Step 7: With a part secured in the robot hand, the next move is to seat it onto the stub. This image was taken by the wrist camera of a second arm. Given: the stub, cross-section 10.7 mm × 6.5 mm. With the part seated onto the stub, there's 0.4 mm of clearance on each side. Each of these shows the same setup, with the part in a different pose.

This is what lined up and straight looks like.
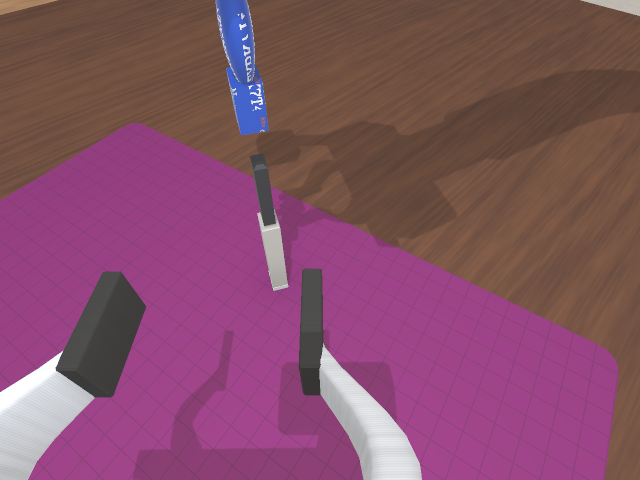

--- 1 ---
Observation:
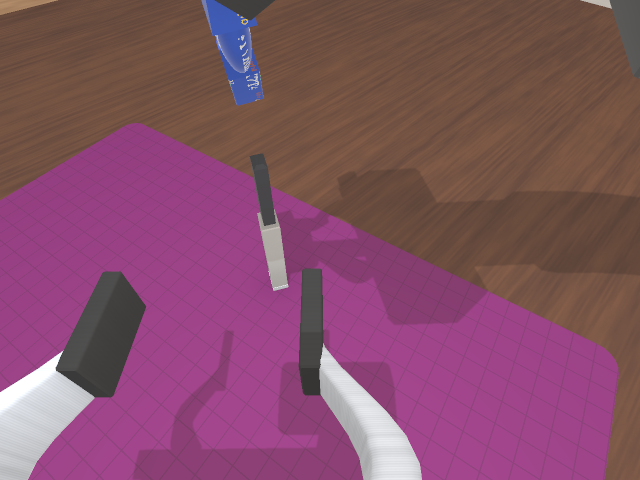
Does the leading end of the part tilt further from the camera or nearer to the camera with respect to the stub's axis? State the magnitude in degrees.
34° further
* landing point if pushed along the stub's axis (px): (255, 145)

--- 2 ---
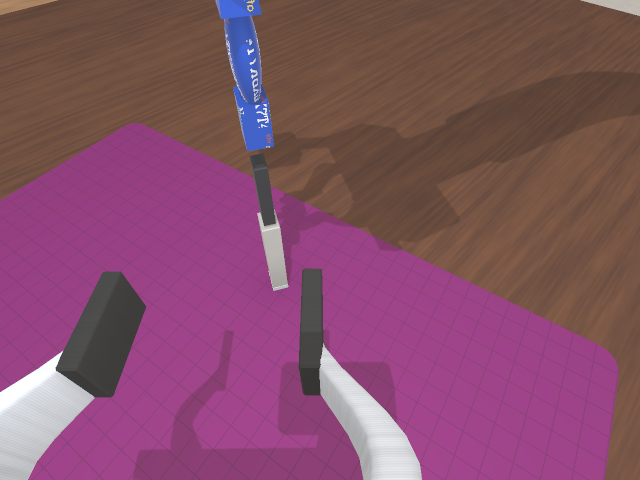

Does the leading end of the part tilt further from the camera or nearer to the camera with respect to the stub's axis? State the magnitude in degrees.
0°
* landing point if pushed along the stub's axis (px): (261, 160)

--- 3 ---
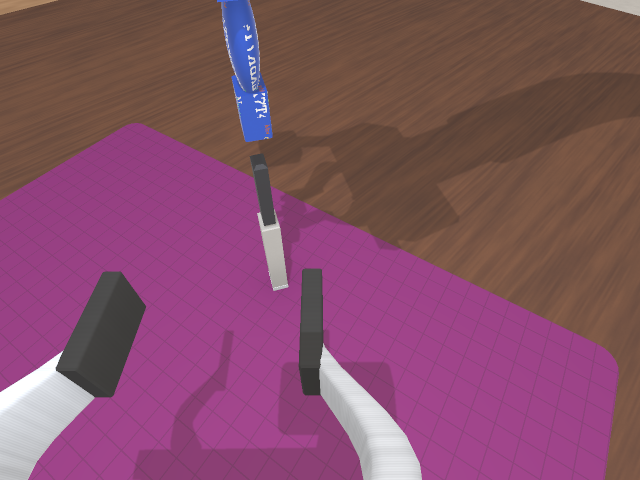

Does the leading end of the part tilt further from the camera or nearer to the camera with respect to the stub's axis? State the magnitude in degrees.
0°
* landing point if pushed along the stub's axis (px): (261, 159)

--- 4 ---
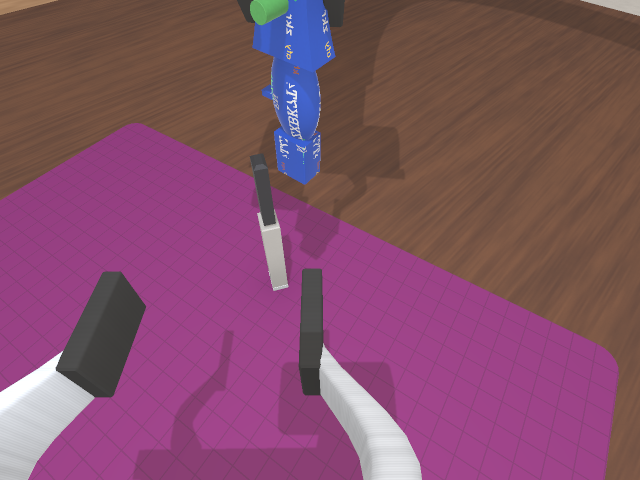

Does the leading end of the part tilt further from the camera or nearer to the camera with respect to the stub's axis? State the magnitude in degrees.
2° further
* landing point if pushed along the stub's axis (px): (299, 171)

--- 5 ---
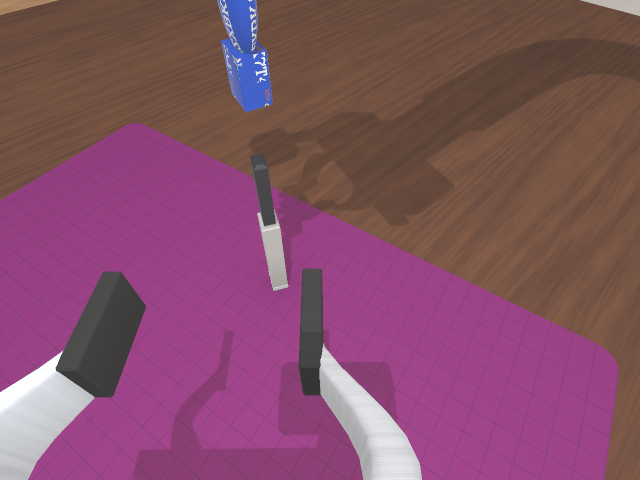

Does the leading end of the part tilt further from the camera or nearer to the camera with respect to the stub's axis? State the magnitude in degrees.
0°
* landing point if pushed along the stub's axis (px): (261, 158)
